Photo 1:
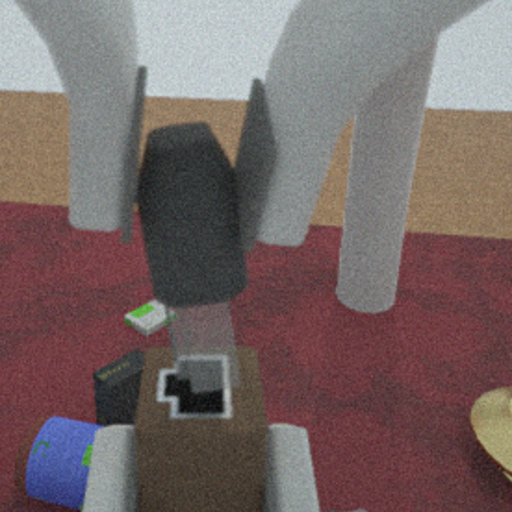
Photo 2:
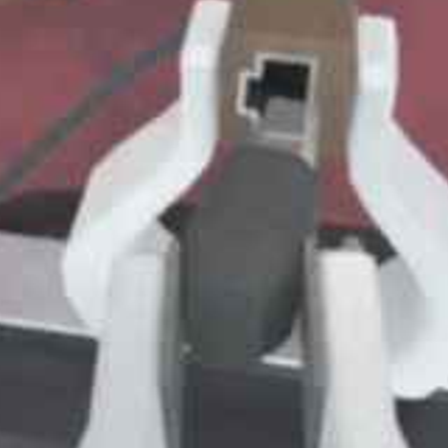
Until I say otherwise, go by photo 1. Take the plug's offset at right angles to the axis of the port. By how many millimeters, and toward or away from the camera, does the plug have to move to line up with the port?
2 mm away from the camera.
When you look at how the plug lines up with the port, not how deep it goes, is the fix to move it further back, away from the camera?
Yes
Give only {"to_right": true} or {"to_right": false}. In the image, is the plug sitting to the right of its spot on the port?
{"to_right": true}
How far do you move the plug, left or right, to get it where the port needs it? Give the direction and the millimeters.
2 mm left
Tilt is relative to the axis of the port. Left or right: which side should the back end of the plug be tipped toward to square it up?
Right
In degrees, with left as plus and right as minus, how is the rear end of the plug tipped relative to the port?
+8°
